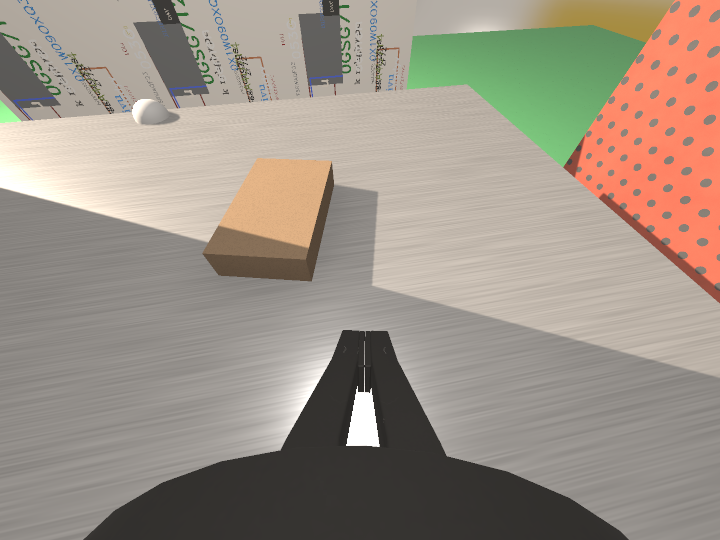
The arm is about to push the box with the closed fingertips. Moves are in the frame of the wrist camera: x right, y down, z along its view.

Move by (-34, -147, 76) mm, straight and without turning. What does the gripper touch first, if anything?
Nothing

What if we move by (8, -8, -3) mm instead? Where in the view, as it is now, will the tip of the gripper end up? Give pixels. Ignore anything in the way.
(382, 325)
